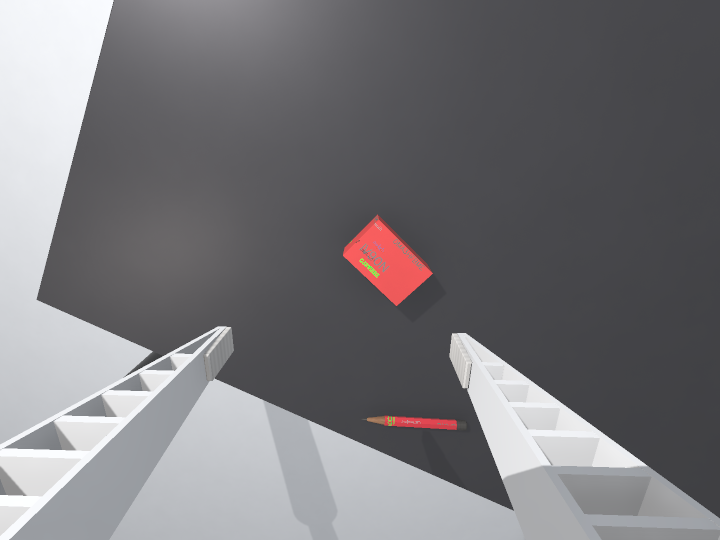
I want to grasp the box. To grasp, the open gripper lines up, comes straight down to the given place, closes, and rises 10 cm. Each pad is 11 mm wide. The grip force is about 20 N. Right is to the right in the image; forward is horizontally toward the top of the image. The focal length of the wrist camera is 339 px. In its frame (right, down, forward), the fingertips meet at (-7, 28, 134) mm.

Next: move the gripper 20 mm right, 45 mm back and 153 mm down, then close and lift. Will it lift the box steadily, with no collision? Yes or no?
No

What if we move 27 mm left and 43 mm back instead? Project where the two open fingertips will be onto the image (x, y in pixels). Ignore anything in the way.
(182, 426) and (379, 432)

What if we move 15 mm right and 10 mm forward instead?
(269, 315) and (492, 321)
